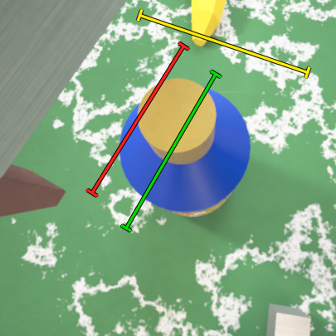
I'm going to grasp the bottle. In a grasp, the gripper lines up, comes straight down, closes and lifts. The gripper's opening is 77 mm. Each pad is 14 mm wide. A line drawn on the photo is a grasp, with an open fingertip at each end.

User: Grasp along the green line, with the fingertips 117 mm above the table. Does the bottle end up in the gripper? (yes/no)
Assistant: yes
